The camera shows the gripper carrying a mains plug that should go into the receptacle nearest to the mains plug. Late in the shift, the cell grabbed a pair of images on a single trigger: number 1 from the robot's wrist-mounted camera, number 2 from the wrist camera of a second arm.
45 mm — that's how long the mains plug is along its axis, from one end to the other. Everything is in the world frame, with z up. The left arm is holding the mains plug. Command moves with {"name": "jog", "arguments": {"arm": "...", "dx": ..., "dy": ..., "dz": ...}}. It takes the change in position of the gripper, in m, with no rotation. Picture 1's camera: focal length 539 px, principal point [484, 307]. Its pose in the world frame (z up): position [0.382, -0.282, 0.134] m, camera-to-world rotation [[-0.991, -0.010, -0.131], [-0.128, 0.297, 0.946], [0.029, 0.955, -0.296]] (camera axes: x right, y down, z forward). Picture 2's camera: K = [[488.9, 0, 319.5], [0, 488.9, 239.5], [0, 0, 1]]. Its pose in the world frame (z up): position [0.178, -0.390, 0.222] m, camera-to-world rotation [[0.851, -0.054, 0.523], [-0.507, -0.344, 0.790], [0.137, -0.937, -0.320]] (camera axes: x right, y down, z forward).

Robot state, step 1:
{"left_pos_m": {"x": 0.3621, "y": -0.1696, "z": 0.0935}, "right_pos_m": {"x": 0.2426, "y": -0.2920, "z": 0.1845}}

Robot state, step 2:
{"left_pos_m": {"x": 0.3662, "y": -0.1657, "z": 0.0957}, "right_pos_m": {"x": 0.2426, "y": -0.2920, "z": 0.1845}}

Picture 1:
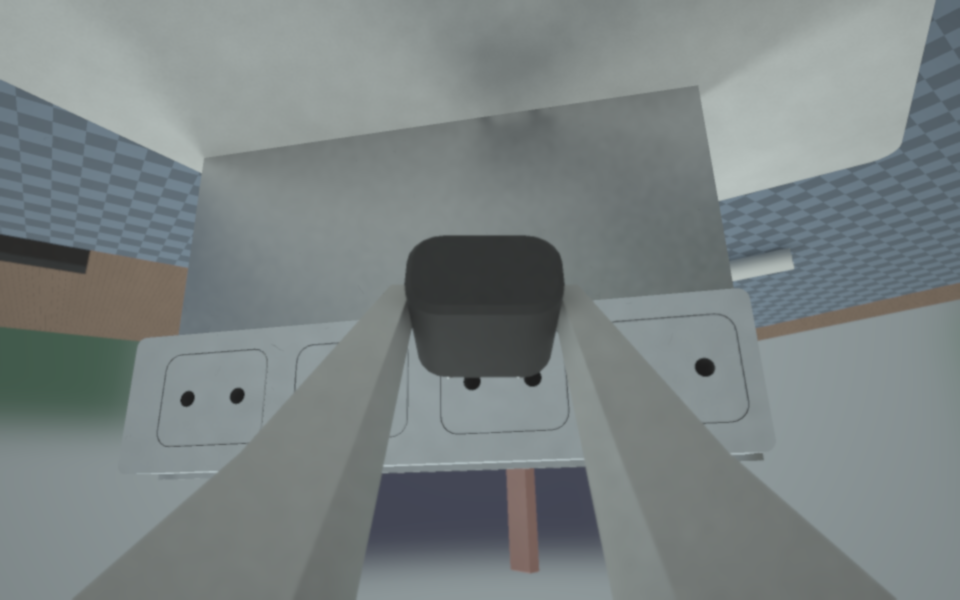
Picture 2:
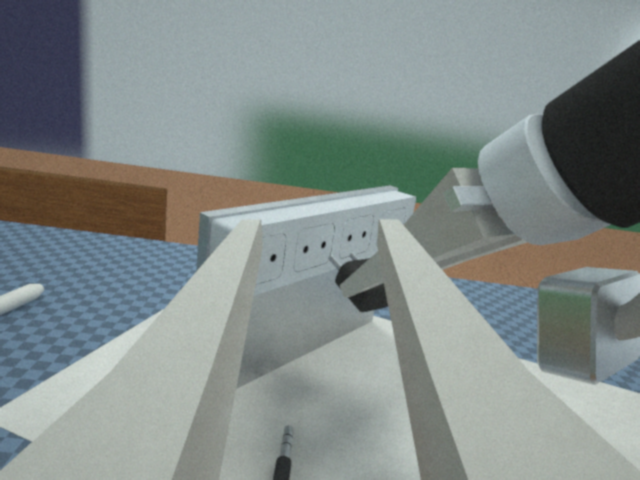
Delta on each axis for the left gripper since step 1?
{"x": 0.0041, "y": 0.0039, "z": 0.0022}
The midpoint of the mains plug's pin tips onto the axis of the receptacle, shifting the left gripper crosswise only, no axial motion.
{"name": "jog", "arguments": {"arm": "left", "dx": -0.0011, "dy": -0.0004, "dz": -0.0015}}
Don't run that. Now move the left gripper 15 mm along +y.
{"name": "jog", "arguments": {"arm": "left", "dx": 0.0000, "dy": 0.0150, "dz": 0.0000}}
